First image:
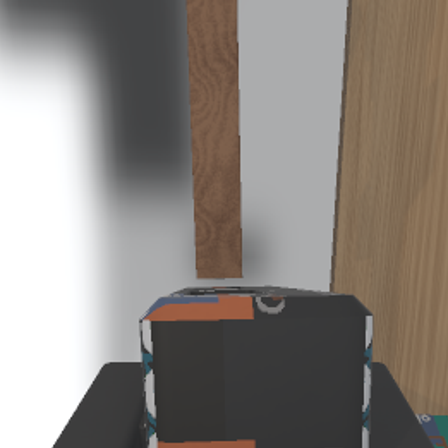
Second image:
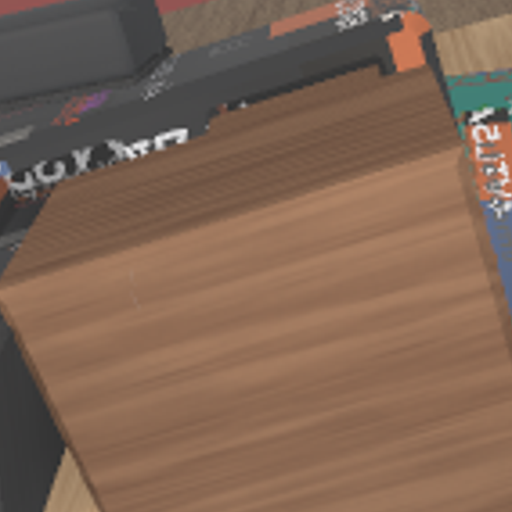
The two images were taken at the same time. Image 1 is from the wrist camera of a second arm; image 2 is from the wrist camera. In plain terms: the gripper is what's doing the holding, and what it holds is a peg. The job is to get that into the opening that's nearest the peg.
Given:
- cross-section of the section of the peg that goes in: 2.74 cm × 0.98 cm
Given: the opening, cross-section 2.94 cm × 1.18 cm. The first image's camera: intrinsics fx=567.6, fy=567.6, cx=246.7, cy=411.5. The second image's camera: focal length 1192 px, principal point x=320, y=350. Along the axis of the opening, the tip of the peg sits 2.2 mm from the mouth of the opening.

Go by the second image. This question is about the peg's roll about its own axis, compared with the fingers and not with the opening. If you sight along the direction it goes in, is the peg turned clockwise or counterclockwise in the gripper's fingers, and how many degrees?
Counterclockwise, 17.9 degrees
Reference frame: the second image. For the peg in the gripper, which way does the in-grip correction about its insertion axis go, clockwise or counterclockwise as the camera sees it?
clockwise
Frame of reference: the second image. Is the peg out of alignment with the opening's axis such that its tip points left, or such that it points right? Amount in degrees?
0.0°
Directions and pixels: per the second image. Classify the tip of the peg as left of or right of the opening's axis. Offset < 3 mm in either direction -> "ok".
ok
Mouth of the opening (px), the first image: x=218, y=288
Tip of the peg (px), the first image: x=218, y=278
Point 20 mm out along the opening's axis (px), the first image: x=216, y=198
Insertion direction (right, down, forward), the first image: [0.02, 0.97, 0.23]
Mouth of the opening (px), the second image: x=303, y=117
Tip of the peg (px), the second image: x=303, y=120
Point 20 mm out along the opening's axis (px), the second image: x=302, y=153
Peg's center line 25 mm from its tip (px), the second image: x=302, y=168
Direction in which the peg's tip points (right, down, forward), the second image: [-0.01, -0.44, 0.90]
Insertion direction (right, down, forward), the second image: [-0.01, -0.44, 0.90]
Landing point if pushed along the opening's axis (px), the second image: x=303, y=117
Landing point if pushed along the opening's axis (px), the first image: x=218, y=288
